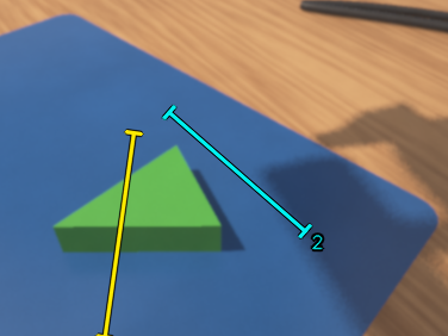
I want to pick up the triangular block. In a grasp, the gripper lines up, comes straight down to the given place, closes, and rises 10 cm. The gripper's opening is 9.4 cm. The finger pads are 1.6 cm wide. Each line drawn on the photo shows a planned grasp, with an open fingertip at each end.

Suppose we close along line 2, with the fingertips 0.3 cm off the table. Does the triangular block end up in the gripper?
No
